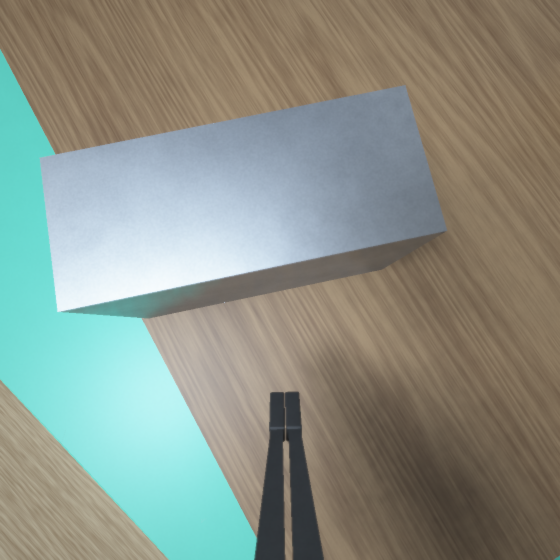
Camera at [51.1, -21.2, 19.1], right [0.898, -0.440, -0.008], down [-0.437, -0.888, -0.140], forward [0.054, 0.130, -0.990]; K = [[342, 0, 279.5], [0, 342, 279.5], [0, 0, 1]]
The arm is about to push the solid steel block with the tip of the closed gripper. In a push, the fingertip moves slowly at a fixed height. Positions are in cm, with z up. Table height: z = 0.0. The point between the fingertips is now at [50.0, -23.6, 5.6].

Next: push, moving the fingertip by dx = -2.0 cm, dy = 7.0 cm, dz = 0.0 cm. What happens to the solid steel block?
It slides, and turns clockwise by about 15° (seen from above).

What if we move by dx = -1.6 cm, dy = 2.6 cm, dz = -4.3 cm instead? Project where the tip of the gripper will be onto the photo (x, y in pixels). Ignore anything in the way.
[233, 347]

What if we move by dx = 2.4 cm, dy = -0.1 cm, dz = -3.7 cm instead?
[329, 362]

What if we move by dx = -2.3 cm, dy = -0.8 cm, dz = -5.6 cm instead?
[252, 410]

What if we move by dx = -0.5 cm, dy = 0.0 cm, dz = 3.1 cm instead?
[270, 426]
